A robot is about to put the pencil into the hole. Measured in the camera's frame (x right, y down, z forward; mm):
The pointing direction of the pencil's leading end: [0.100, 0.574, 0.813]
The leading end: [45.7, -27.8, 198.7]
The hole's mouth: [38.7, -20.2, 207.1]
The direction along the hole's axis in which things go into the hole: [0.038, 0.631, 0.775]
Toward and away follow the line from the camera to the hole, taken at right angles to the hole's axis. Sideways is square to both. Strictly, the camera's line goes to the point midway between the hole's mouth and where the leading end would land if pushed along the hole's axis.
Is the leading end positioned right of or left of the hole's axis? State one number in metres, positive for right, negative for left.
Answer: 0.007

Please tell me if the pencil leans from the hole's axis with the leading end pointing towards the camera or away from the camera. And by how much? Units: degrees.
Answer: Away, 5 deg

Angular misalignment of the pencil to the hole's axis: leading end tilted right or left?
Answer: Right

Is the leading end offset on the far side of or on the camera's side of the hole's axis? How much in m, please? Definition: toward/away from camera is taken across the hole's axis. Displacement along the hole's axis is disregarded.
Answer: Far side, 0.002 m
